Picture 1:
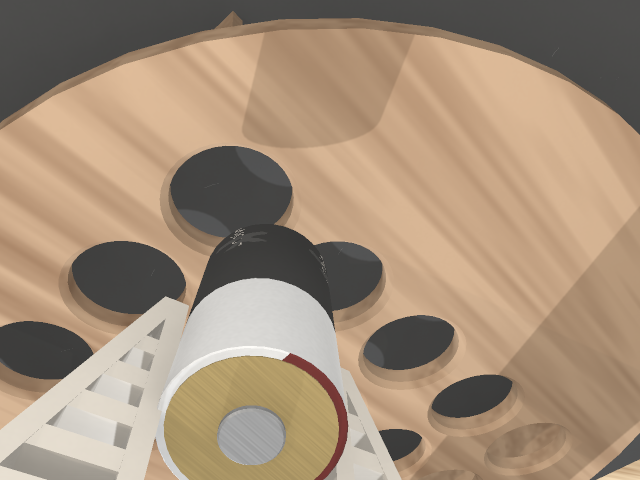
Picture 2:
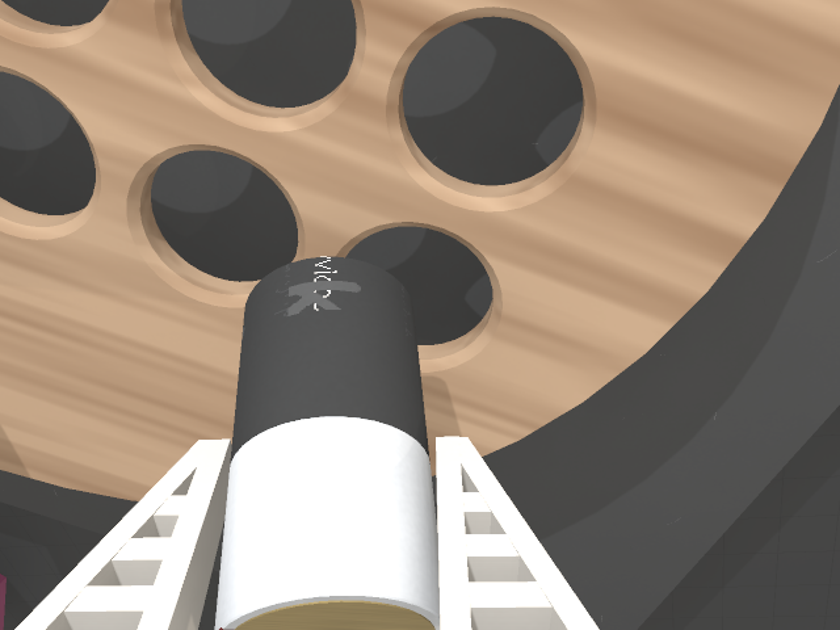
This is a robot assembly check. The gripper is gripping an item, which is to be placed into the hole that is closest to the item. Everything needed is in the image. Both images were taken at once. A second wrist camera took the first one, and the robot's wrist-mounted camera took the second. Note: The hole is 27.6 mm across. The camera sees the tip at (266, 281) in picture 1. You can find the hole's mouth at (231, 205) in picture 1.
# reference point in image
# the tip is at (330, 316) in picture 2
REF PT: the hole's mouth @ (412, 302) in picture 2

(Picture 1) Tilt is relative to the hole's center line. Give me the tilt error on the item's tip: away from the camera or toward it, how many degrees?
Away from the camera, 17.3°

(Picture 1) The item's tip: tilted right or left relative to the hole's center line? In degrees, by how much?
4.2° right

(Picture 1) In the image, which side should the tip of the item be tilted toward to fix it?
Left

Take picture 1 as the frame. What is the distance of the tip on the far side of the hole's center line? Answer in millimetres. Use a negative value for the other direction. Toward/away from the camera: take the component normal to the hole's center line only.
10
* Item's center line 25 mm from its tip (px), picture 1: (260, 339)
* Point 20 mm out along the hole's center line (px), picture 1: (230, 262)
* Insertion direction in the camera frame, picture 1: [-0.11, -0.60, 0.79]
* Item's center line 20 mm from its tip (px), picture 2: (330, 423)
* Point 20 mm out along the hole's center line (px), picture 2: (395, 373)
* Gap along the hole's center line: 14 mm
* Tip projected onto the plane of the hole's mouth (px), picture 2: (348, 269)
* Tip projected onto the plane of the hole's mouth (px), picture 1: (264, 240)
